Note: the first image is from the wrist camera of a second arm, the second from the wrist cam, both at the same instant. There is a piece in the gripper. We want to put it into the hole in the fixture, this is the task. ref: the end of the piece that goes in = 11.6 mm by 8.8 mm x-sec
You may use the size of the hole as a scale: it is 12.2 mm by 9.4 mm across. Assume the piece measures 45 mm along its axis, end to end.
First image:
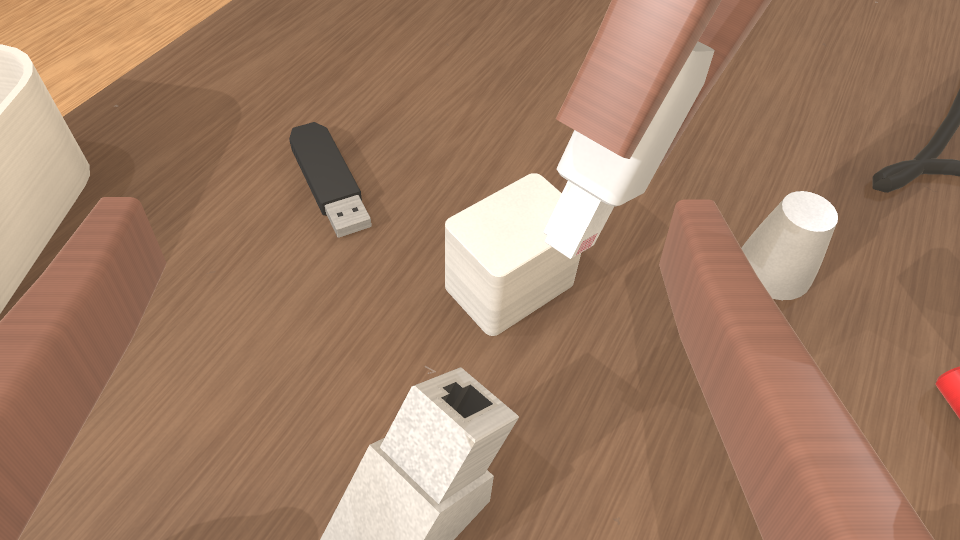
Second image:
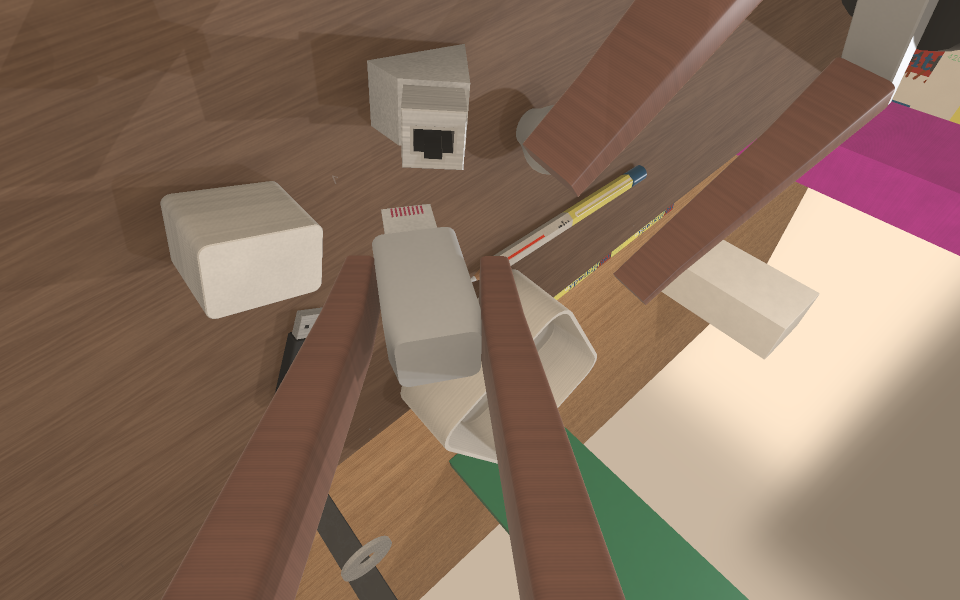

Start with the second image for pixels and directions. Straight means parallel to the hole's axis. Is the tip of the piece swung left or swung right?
It's swung left.

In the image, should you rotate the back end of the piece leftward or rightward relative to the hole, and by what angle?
Leftward, 9.1°

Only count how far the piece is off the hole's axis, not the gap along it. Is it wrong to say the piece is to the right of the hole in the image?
Yes

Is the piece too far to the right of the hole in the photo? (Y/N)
N

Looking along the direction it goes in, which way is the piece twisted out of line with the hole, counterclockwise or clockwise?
It's twisted 4.2° counterclockwise out of line.
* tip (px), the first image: (569, 244)
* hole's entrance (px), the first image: (467, 400)
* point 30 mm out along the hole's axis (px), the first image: (530, 291)
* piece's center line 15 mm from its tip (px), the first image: (600, 182)
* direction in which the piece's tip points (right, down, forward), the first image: [-0.35, 0.80, 0.49]
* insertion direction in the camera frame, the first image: [-0.44, 0.82, 0.36]
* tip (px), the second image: (406, 217)
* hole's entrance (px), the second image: (433, 141)
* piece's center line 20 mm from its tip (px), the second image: (418, 270)
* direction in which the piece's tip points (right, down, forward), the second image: [-0.23, -0.69, 0.69]
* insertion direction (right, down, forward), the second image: [-0.07, -0.70, 0.72]
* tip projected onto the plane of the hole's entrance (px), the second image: (411, 140)
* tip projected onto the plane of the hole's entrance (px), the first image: (483, 393)

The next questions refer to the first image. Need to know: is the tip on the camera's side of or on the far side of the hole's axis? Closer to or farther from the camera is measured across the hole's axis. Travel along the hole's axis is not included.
far side

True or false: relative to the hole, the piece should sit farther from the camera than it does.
False

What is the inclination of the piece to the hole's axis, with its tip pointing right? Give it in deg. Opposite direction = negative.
2.8

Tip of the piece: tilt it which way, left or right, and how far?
2.8° to the left
